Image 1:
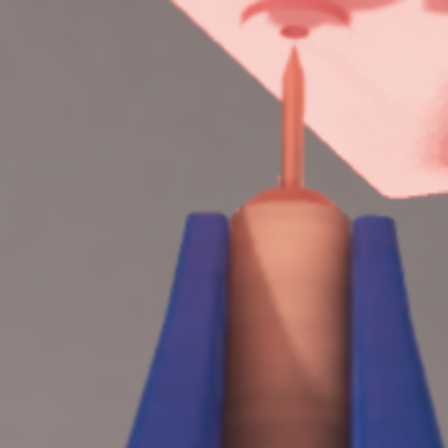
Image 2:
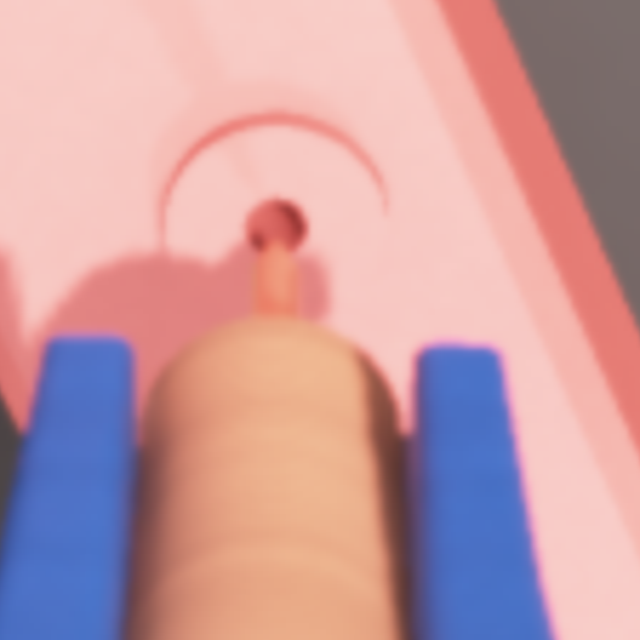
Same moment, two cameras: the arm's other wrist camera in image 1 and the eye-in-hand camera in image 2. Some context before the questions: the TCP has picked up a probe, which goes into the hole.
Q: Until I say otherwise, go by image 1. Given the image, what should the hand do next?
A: It's lined up and straight, so slide it straight in.
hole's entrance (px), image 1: (294, 32)
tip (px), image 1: (294, 45)
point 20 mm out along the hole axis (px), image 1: (290, 249)
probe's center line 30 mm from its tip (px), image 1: (287, 385)
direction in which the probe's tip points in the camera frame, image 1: [0.02, -0.88, 0.48]
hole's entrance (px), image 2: (276, 227)
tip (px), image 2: (276, 241)
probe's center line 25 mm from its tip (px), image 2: (269, 553)
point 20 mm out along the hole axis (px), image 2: (271, 466)
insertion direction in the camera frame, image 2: [0.01, -0.34, 0.94]
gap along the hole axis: 1 mm
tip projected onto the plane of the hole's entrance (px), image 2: (276, 227)
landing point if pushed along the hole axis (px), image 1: (294, 32)
